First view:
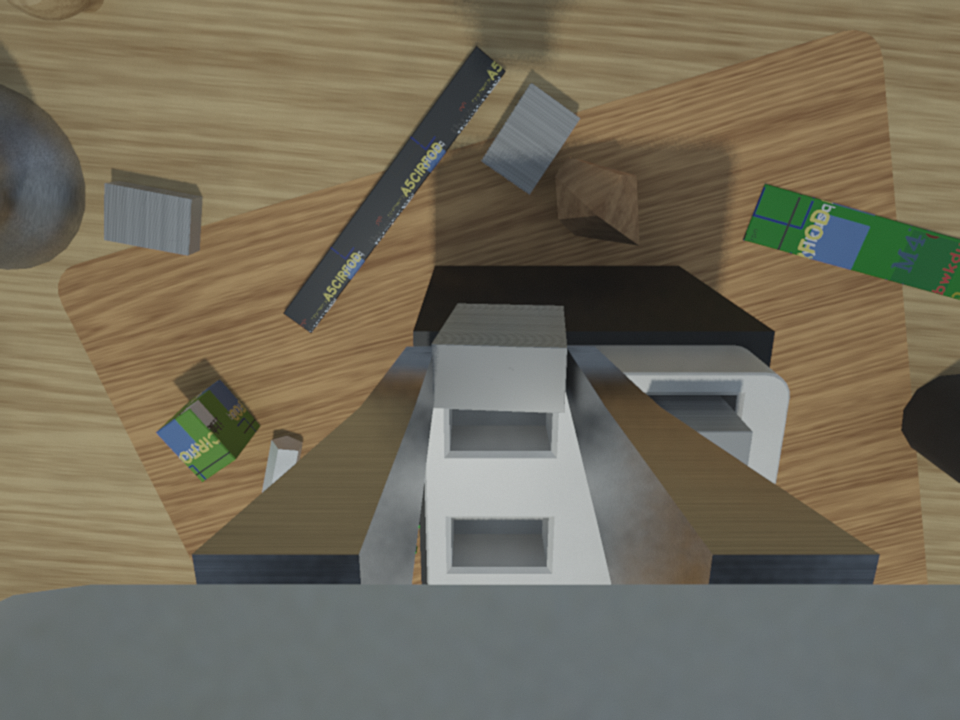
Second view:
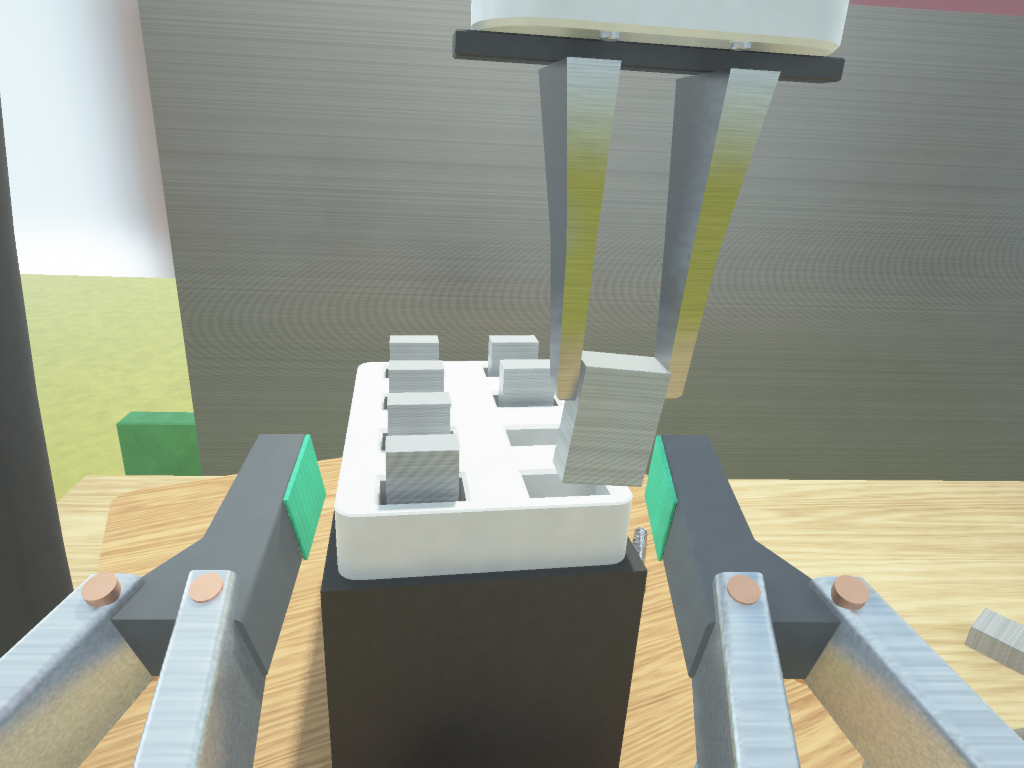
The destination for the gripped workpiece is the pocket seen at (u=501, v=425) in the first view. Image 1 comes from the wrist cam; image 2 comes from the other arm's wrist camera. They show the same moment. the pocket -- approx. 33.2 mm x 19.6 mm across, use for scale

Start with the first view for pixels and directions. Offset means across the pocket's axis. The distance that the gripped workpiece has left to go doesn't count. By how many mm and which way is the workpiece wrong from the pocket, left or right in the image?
5 mm right

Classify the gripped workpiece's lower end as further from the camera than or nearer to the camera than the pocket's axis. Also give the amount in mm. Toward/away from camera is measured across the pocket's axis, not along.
nearer, 39 mm

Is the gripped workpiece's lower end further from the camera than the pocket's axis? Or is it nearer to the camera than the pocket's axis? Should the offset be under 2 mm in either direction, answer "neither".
nearer

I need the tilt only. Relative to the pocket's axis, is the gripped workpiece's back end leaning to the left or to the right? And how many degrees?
left, 5°

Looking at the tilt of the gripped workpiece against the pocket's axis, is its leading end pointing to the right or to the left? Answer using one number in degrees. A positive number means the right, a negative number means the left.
+5

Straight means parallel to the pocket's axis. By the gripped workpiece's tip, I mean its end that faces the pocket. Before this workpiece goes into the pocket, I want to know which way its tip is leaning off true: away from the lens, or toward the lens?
Away from the lens

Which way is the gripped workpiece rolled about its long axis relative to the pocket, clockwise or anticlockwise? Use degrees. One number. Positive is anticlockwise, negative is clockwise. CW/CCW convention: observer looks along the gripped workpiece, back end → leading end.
0

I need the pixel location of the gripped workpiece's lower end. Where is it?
(509, 330)

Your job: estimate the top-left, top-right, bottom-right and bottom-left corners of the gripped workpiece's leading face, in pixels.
(457, 303), (563, 305), (561, 357), (458, 354)

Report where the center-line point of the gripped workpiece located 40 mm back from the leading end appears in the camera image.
(498, 377)

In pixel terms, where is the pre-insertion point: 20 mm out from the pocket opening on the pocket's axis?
(503, 454)

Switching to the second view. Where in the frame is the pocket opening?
(565, 481)

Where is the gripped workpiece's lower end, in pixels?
(596, 474)

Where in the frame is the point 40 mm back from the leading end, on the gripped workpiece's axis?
(621, 364)

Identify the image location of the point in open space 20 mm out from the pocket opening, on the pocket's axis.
(569, 437)

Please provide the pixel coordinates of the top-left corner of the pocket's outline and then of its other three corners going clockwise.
(521, 471), (598, 468), (612, 492), (530, 496)

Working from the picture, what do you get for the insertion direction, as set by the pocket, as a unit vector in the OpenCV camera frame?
[-0.05, 0.94, 0.35]

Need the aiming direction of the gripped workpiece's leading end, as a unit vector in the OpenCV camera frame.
[-0.15, 0.92, 0.37]

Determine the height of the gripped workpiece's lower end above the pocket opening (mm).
25 mm

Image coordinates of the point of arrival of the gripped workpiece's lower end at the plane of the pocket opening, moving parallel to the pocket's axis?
(589, 537)

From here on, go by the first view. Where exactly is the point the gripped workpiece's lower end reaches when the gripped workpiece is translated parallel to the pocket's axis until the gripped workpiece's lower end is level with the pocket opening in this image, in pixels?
(506, 306)

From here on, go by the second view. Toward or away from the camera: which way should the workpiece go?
Away from the camera
